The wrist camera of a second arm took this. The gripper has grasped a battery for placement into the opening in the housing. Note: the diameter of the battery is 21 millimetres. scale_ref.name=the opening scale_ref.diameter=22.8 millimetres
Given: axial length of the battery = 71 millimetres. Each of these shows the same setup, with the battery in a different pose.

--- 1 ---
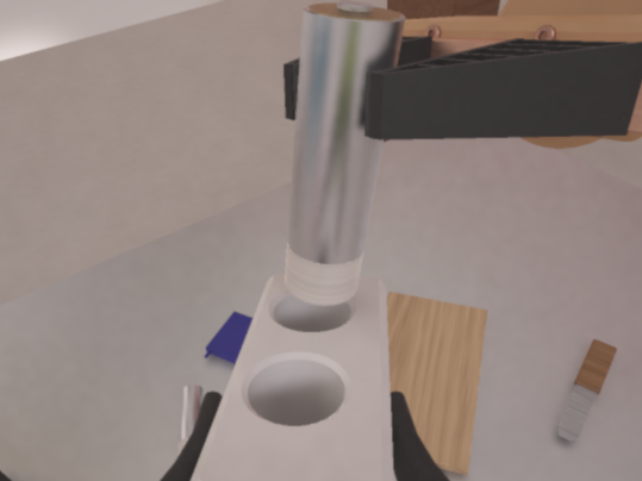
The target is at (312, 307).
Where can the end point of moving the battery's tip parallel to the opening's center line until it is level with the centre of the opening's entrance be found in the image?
(321, 303)
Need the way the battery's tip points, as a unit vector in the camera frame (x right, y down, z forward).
[-0.07, 0.80, 0.59]

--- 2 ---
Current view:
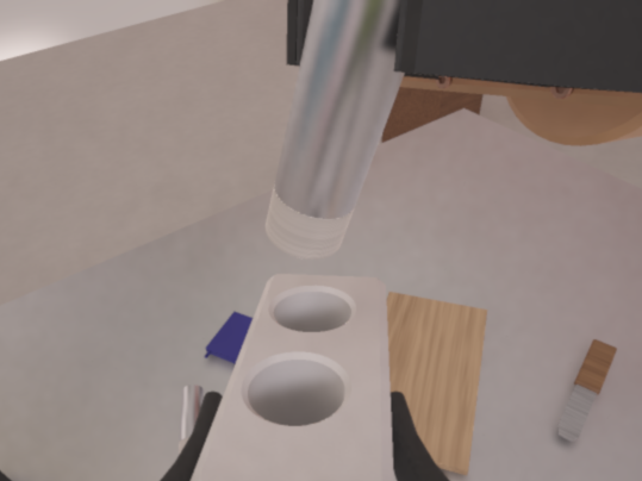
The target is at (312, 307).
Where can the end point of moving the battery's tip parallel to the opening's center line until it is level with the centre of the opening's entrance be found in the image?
(305, 306)
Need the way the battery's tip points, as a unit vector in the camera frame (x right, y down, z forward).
[-0.20, 0.68, 0.70]

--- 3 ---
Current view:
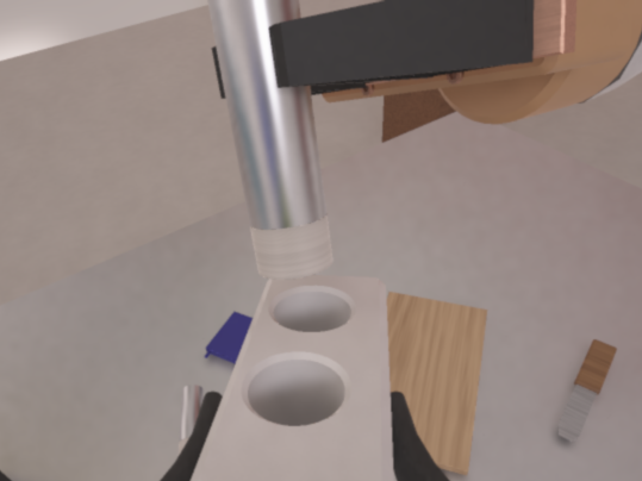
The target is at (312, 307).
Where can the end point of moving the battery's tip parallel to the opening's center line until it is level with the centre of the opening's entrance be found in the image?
(297, 307)
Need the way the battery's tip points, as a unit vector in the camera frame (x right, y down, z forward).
[0.15, 0.93, 0.34]

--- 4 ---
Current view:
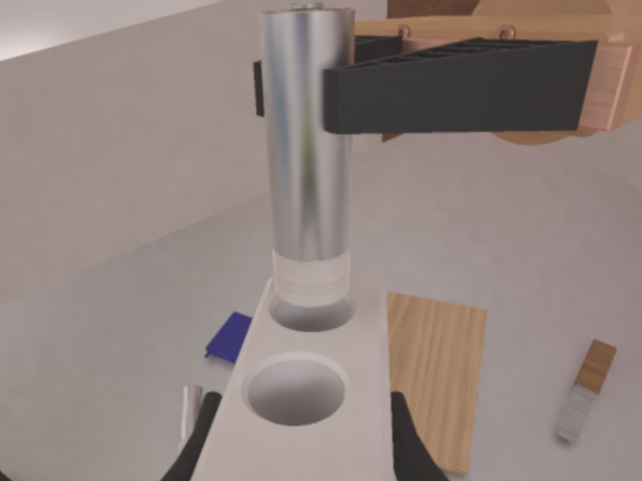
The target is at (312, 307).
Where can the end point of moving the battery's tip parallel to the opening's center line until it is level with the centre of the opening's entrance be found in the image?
(312, 307)
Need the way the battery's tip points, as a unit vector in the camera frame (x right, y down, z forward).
[0.03, 0.87, 0.48]

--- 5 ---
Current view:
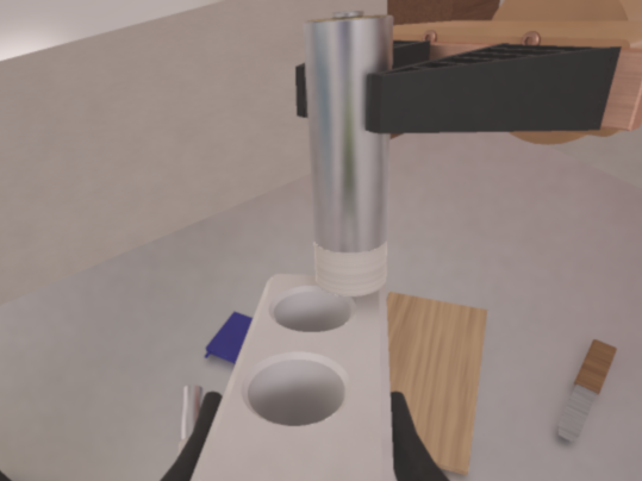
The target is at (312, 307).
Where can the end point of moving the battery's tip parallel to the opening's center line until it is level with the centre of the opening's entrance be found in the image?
(350, 291)
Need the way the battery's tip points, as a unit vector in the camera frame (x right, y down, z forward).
[0.06, 0.88, 0.48]
